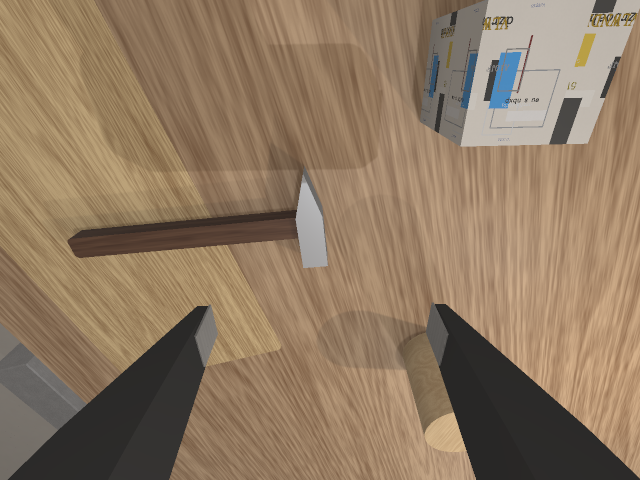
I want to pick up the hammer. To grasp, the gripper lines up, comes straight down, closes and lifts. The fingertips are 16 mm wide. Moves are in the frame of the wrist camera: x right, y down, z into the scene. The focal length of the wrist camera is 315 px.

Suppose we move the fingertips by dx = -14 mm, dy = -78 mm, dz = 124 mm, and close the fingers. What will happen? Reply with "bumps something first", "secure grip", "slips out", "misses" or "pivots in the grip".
secure grip

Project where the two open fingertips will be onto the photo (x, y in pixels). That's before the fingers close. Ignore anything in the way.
(249, 184) and (358, 182)
